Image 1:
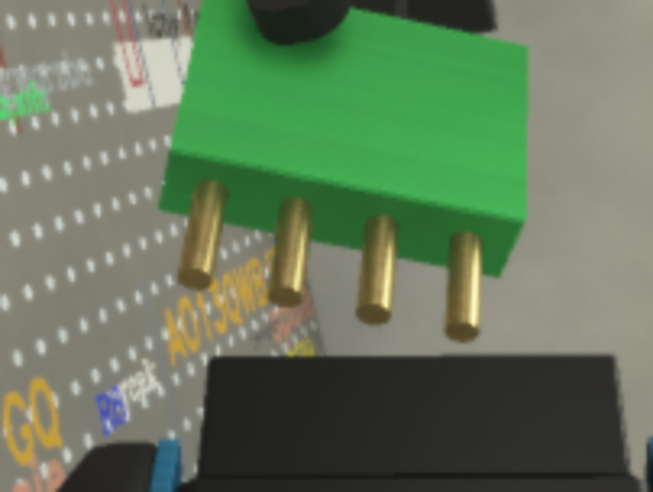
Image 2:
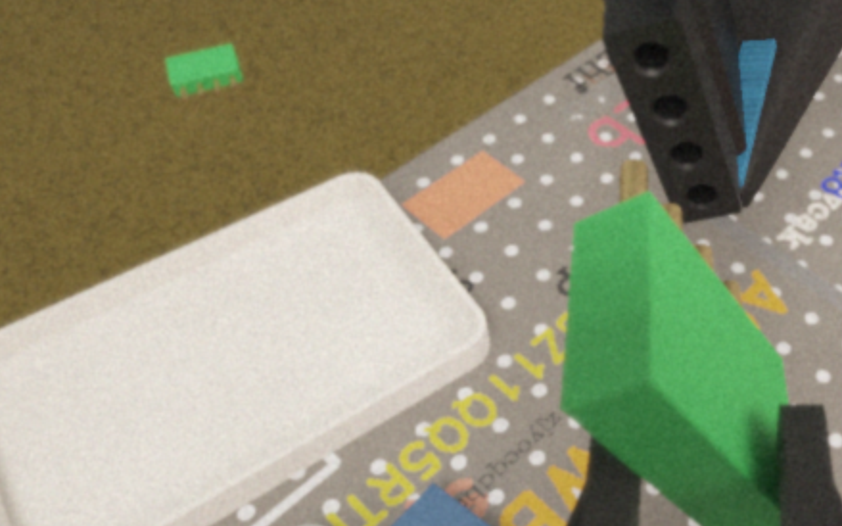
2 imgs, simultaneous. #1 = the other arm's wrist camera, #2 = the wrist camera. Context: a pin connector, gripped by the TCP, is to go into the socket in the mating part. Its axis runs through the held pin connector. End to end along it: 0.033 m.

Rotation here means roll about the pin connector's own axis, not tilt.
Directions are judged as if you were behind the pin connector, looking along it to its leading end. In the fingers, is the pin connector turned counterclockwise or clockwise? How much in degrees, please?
counterclockwise, 28°
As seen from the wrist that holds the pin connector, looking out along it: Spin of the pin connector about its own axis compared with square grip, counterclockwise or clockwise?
counterclockwise
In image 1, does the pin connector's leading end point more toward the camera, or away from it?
toward
